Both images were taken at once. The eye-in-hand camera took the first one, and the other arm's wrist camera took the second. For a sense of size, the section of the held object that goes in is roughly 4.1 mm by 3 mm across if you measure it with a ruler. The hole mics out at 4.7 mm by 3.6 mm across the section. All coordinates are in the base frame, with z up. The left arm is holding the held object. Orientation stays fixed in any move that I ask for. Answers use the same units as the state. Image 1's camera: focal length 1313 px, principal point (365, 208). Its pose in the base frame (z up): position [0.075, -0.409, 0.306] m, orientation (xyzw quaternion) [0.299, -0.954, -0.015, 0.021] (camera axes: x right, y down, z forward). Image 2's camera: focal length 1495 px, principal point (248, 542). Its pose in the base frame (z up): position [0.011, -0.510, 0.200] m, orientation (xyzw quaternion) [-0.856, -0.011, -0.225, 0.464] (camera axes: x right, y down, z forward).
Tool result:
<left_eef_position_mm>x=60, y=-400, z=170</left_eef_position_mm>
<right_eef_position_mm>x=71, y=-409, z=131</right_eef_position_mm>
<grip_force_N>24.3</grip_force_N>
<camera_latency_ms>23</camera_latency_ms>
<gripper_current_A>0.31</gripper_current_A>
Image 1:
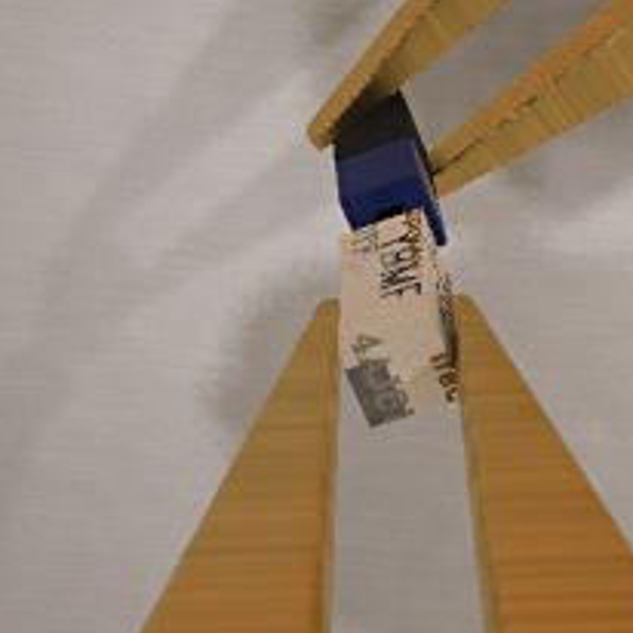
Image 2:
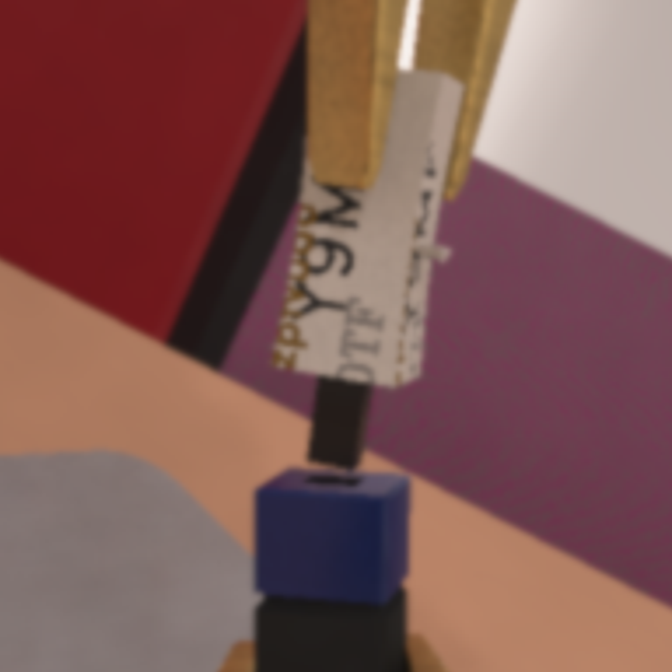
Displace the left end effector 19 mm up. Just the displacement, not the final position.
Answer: x=0, y=0, z=19
